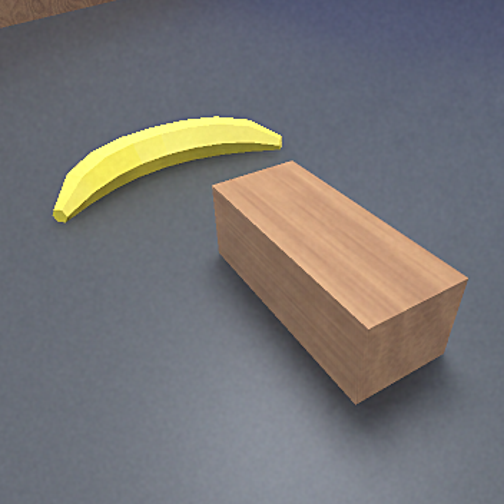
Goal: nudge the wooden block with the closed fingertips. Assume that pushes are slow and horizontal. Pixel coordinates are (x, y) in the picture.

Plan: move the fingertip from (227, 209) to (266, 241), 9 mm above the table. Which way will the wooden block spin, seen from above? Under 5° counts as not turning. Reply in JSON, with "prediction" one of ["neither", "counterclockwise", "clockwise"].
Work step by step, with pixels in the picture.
In the picture, it goes mostly right.
The center of mass is at (318, 262). Projected to the push's height, it's at (317, 282).
The push's line passes through the center of mass.
Pushing right, through the center of mass, slides it with almost no turn.
Answer: {"prediction": "neither"}
